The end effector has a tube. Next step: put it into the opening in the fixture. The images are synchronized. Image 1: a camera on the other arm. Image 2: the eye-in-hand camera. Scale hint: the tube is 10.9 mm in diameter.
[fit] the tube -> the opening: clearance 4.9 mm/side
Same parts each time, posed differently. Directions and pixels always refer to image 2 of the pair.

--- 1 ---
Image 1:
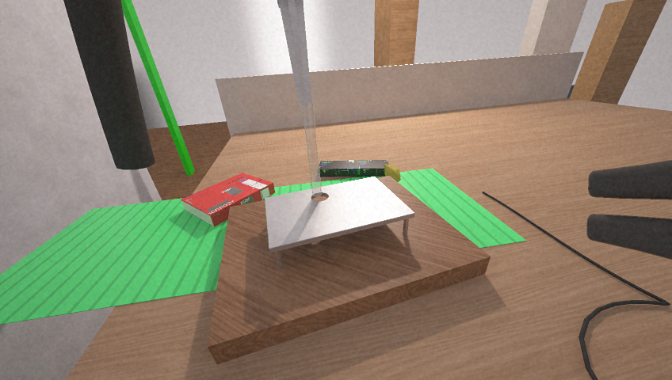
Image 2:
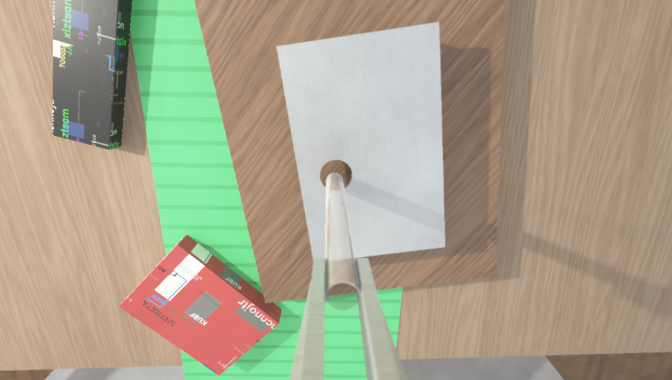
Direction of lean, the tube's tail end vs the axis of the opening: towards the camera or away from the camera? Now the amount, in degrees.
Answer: 0.1° towards
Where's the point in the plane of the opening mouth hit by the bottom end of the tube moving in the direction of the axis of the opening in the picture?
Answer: (334, 179)

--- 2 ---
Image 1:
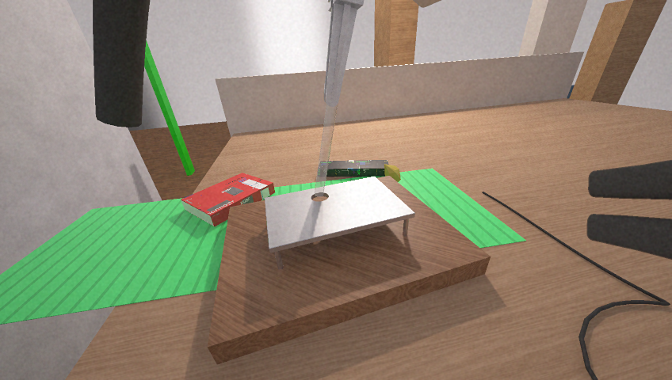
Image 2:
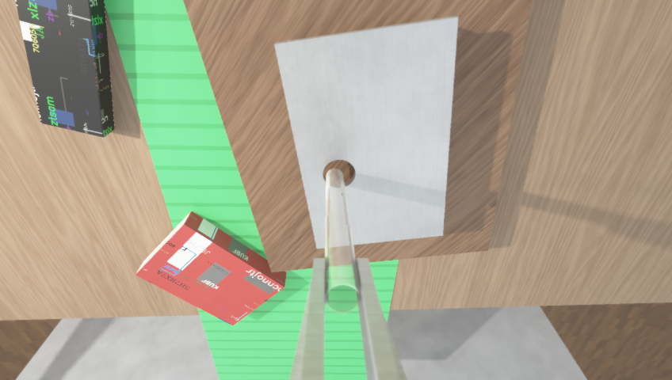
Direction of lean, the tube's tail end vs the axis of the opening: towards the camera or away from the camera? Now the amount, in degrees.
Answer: 13.0° towards
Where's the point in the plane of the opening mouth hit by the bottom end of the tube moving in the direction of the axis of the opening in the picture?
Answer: (334, 175)

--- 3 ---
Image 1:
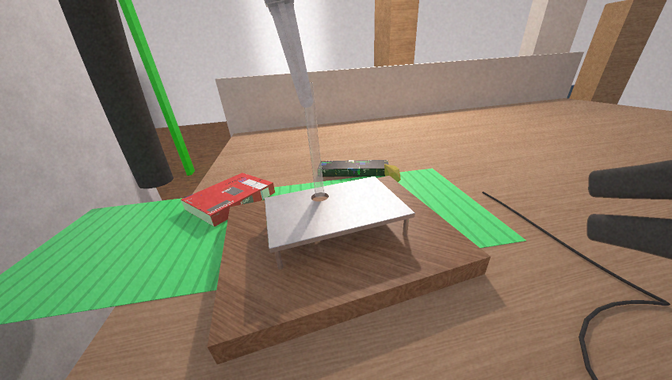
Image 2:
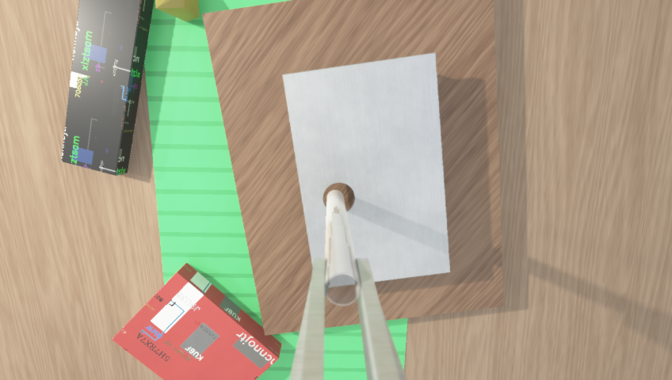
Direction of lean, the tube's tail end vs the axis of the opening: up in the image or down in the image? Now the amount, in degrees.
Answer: 0.4° down
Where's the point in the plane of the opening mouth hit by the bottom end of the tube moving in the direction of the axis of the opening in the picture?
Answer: (335, 197)

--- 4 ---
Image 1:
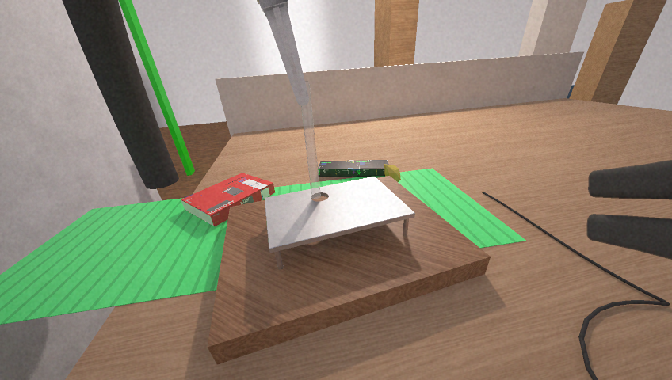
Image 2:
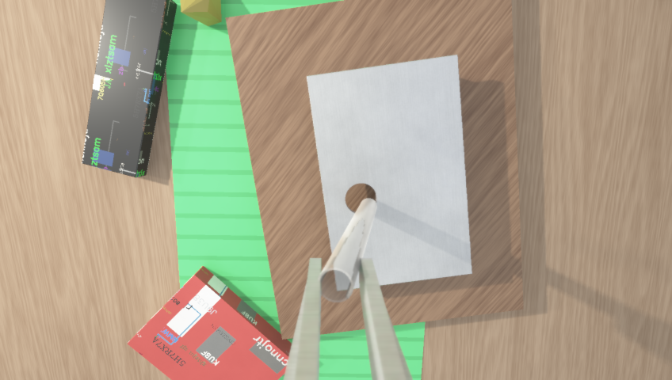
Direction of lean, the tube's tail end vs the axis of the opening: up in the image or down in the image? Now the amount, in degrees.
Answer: 0.8° up
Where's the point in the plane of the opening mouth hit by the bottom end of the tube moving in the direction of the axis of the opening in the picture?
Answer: (368, 205)
